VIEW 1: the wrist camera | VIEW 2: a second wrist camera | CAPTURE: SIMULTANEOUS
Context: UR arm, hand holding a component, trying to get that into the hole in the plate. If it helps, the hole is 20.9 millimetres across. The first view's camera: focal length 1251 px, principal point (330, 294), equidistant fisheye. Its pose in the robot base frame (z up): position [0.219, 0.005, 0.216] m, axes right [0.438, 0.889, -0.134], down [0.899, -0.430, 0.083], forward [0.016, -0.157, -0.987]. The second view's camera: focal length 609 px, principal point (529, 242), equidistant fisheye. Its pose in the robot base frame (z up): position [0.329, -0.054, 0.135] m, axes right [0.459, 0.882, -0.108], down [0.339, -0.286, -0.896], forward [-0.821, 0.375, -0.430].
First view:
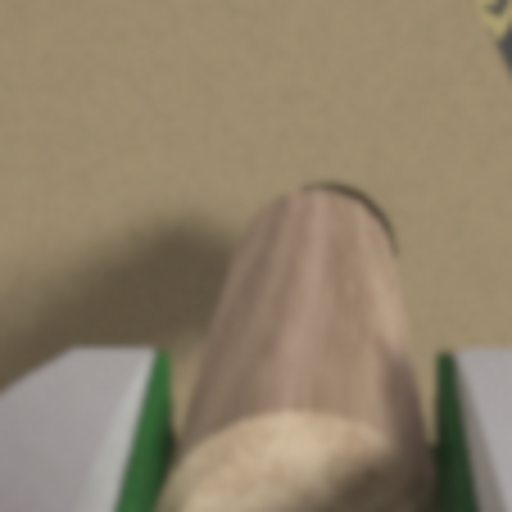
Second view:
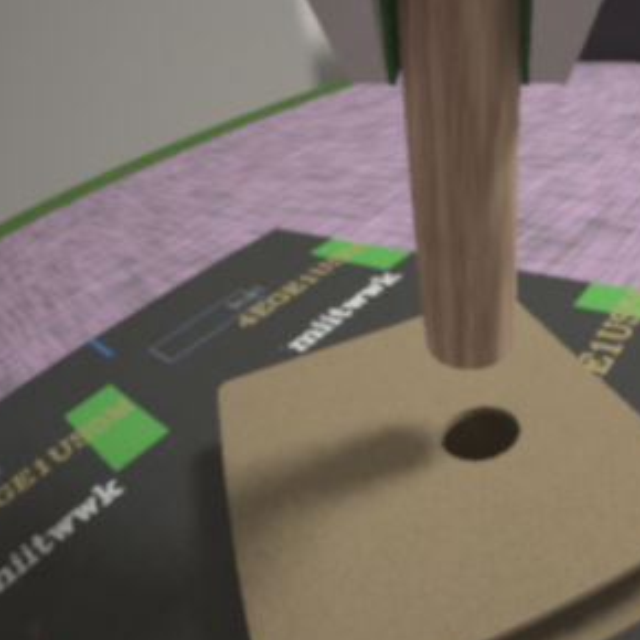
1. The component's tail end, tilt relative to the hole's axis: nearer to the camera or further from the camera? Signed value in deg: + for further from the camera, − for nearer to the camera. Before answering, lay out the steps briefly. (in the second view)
If it were straight, the component would be seen about 56° from end-on
It's seen about 45° from end-on
Its tail end leans 56 - 45 = 11° nearer to the camera, so its tip points further from the camera
Answer: -11
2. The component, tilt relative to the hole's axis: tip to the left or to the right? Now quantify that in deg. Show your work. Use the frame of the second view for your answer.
Tip at (470, 342)
50 mm back along its center line: (462, 144)
If it were straight, that would be at (432, 128)
The difference has a component of 25.8 px to the right
At about 5.34 px/mm, that's 25.8 / 5.34 = 4.8 mm
Its tail end leans asin(4.8 / 50) = 6° that way, so its tip points to the left
Answer: left, 6 degrees
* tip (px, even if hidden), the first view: (314, 263)
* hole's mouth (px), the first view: (327, 251)
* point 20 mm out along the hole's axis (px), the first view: (306, 259)
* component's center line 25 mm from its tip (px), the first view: (311, 319)
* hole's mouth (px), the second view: (480, 432)
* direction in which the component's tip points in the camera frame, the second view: [-0.03, 0.81, 0.59]
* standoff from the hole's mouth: 28.5 mm
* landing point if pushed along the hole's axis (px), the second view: (488, 432)
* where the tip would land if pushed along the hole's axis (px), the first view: (341, 252)
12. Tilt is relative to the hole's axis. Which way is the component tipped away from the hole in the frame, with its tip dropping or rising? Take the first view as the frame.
rising
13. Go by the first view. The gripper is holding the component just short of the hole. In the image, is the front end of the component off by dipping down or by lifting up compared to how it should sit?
up
